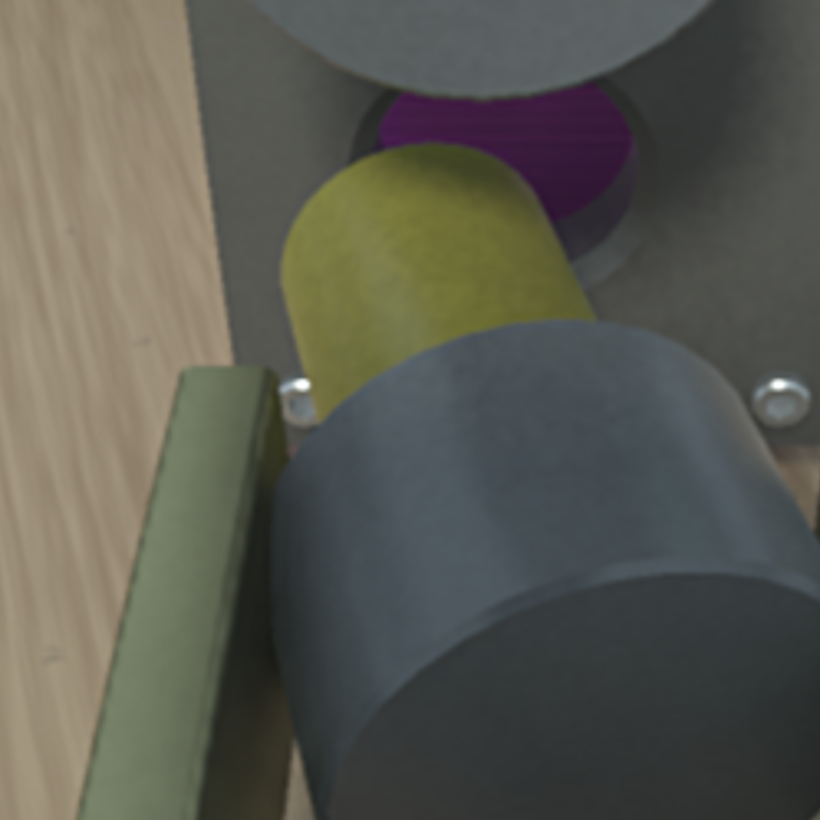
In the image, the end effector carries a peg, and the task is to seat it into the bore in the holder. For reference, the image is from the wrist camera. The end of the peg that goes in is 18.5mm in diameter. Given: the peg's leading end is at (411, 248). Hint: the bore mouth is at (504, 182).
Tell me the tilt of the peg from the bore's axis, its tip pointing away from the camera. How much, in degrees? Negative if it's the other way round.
2
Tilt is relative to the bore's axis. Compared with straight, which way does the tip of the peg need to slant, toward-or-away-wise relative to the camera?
Toward the camera
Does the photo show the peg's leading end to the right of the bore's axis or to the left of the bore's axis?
Left
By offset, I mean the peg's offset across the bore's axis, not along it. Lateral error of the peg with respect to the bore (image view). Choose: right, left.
Left
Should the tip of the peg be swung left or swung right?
It should be swung right.
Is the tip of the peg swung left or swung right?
It's swung left.
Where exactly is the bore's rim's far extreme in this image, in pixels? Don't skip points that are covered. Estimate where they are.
(494, 289)
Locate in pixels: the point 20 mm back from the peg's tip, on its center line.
(479, 432)
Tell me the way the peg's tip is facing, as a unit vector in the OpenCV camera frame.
[-0.27, -0.61, 0.74]
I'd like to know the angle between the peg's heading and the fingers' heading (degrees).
16
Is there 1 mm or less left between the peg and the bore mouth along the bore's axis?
No
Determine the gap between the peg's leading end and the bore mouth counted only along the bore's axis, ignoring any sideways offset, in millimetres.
8.3
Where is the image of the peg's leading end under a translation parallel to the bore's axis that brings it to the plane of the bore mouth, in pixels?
(418, 181)
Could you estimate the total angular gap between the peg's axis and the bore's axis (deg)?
16
